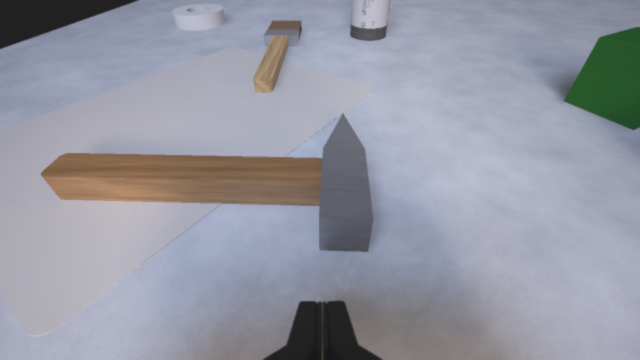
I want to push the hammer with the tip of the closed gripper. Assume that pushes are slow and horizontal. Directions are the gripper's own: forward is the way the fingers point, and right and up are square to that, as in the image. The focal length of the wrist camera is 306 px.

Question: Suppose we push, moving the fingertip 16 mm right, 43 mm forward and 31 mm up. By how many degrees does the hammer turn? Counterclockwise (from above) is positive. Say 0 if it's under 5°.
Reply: 6

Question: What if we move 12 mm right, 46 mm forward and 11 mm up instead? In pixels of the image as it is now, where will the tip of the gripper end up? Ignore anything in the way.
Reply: (345, 249)

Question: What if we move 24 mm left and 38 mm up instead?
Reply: (251, 217)
